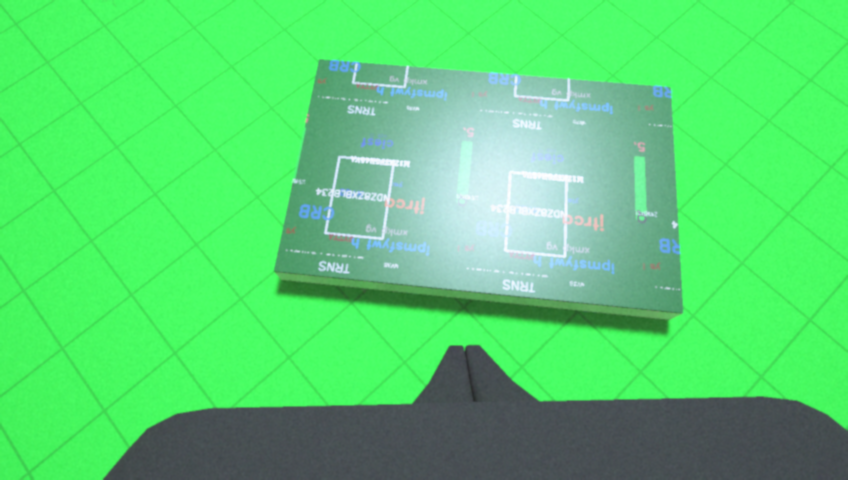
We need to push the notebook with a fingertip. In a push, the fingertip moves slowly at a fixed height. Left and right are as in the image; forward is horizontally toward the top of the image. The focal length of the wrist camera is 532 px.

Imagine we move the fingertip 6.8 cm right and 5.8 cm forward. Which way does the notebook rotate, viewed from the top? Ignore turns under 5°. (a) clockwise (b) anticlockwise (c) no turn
b

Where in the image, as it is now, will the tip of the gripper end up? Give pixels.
[652, 199]

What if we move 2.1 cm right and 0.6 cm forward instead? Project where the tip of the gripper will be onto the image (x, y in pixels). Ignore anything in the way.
[529, 348]
